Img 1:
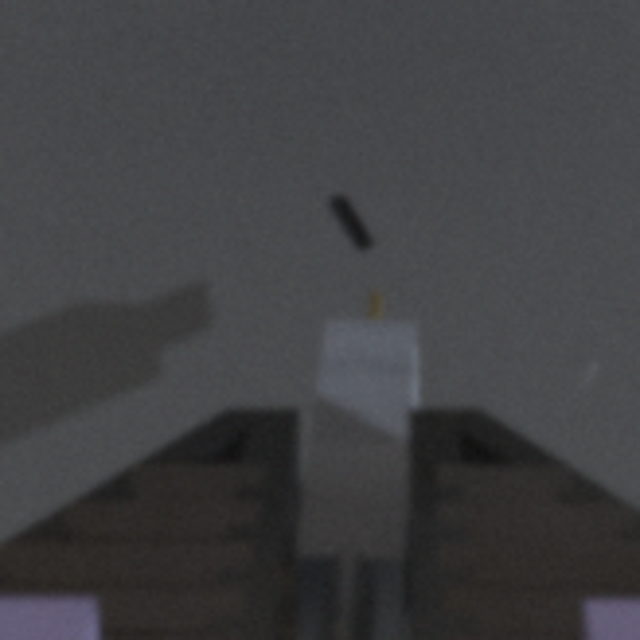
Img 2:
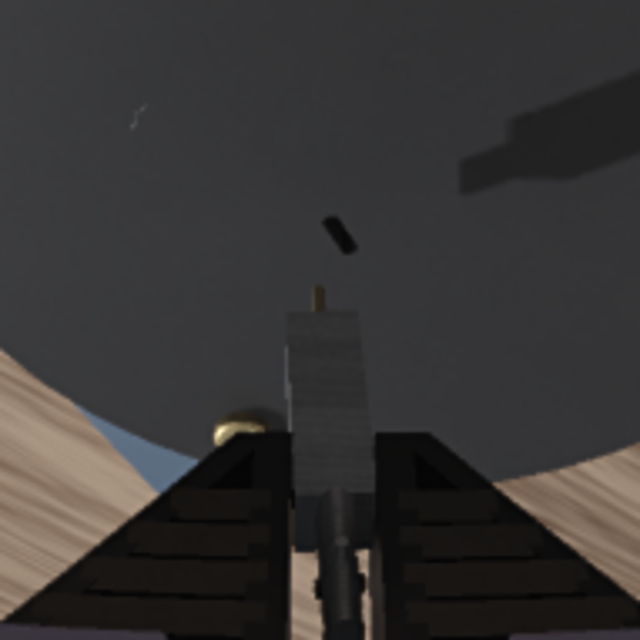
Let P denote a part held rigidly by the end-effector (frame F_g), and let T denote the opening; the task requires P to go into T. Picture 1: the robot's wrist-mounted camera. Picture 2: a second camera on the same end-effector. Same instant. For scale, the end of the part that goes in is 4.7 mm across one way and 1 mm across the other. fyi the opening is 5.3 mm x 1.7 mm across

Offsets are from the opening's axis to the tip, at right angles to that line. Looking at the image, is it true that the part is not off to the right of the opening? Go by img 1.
No
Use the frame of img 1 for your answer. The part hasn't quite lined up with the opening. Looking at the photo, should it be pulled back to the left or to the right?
It should be pulled back to the left.
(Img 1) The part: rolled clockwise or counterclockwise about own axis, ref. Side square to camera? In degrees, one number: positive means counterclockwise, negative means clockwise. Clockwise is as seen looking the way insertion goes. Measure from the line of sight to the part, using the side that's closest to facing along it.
5
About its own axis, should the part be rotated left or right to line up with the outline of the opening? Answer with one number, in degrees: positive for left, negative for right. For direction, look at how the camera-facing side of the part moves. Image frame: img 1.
28
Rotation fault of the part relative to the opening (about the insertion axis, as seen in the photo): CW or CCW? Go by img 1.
CW
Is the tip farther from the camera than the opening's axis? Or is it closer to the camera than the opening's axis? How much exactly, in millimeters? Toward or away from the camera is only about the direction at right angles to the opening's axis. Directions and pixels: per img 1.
Farther, 1 mm
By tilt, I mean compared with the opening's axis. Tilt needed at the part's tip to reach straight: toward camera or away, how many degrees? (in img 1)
Away, 3°
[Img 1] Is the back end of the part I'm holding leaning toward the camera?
No.
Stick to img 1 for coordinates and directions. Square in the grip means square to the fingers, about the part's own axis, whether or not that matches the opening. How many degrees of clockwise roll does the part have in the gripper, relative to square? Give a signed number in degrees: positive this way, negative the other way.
0
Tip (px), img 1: (376, 317)
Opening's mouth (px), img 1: (350, 223)
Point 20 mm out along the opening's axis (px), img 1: (343, 379)
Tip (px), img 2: (318, 303)
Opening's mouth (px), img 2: (340, 235)
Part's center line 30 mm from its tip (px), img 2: (337, 554)
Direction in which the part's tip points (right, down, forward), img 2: [-0.04, -0.48, 0.88]
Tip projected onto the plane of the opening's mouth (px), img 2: (318, 226)
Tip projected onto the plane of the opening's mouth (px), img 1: (377, 236)
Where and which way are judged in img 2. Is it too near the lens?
Yes
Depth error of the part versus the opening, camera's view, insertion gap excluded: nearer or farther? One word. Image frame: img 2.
nearer
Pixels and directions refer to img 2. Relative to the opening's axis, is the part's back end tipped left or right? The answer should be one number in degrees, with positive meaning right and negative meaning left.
3
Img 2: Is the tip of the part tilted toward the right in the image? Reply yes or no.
no
